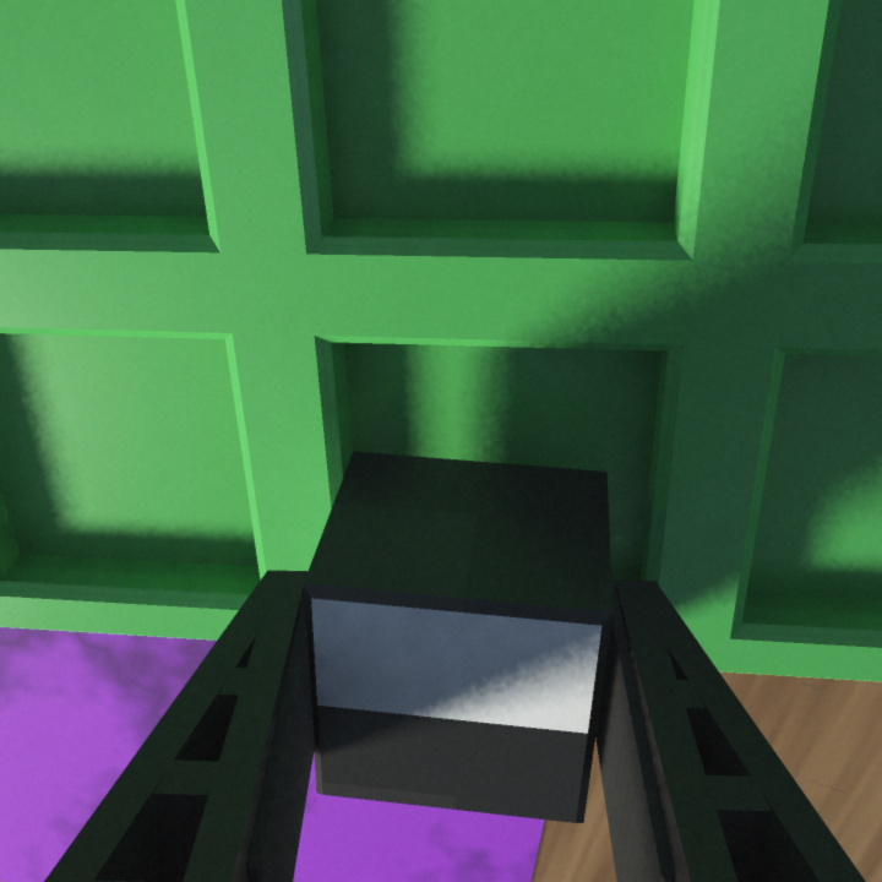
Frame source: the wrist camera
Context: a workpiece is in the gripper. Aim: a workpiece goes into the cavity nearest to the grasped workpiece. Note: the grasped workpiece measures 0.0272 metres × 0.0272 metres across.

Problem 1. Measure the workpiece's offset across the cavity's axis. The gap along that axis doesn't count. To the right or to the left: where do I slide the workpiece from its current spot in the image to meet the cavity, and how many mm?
To the right, 1 mm
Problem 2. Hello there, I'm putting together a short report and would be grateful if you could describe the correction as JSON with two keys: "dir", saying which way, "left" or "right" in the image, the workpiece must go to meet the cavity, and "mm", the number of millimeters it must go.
{"dir": "right", "mm": 1}
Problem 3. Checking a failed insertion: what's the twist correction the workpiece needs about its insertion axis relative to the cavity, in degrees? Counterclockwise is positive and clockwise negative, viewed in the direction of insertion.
2.7°
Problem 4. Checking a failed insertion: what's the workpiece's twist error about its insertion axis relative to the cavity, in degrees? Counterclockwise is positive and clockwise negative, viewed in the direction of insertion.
-2.7°
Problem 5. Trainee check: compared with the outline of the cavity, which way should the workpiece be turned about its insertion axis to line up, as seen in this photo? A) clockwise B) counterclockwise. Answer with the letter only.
B
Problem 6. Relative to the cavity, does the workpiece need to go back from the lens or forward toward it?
Forward toward the lens, 8 mm.
